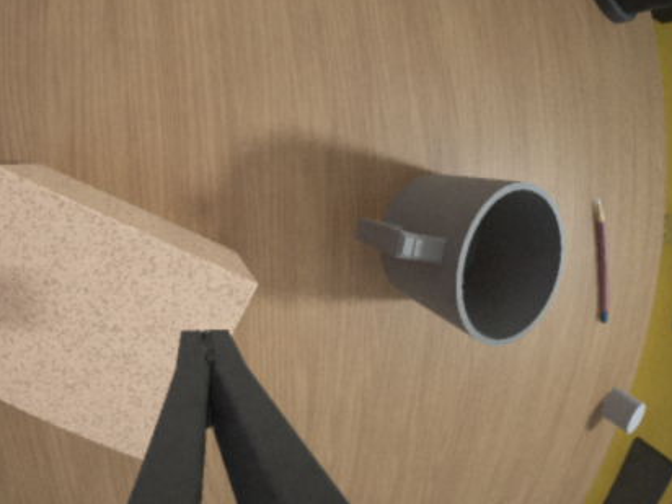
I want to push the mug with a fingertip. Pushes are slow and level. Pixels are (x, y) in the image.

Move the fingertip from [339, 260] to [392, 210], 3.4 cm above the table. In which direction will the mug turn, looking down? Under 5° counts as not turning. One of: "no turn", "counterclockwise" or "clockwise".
clockwise
